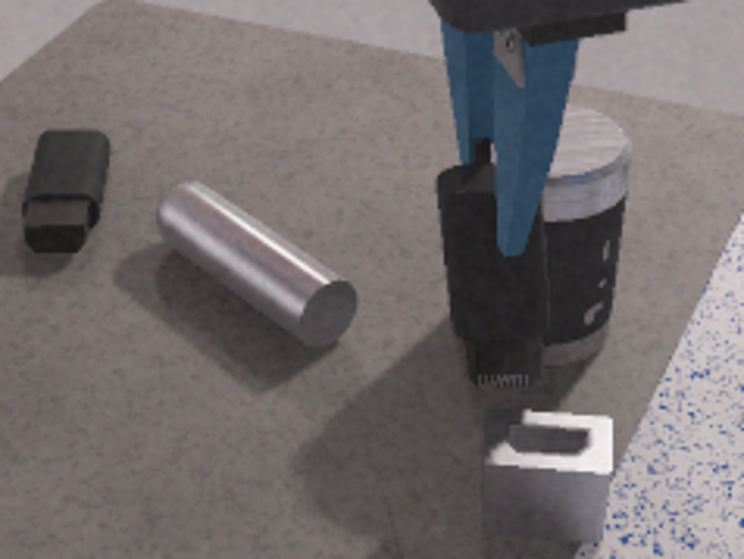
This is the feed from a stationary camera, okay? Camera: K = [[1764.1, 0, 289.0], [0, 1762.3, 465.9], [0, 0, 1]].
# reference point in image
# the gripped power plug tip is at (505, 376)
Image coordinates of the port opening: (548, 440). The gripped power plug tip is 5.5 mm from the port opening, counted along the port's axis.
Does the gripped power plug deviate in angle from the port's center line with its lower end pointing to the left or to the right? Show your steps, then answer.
Lower end at (505, 376)
50 mm back along its center line: (489, 202)
If it were straight, that would be at (519, 204)
The difference has a component of 30.0 px to the left
At about 4.29 px/mm, that's 30.0 / 4.29 = 7.0 mm
Its upper end leans asin(7.0 / 50) = 8° that way, so its lower end points to the right
So: Right
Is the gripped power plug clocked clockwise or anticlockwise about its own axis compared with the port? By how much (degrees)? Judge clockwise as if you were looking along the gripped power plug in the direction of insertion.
Clockwise, 3 degrees
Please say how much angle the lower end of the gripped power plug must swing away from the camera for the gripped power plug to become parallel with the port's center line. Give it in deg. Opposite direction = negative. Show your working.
If it were straight, the gripped power plug would be seen about 54° from end-on
It's seen about 55° from end-on
Its upper end leans 55 - 54 = 1° further from the camera, so its lower end points nearer to the camera
So: +1
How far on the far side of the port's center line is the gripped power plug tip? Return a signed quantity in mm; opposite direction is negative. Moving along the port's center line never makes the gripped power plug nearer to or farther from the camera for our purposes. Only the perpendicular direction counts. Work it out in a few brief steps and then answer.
Lower end at (505, 376), port at (548, 440)
Gap along the axis ≈ 5.5 mm
Pushed straight in, it lands at (504, 394)
Its miss has a component of 41.7 px further from the camera
Scale that way ≈ 2.44 px/mm
Offset = 41.7 / 2.44 = 17.1 mm
So: +17.1
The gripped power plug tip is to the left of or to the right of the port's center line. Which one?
Left
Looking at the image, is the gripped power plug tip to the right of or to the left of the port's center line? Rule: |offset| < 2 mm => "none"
Left
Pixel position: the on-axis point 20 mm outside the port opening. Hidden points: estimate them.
(554, 374)
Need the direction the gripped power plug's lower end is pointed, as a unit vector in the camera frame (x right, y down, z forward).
[0.15, 0.79, 0.60]
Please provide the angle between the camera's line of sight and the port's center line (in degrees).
52 degrees
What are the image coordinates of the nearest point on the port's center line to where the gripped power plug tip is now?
(549, 422)
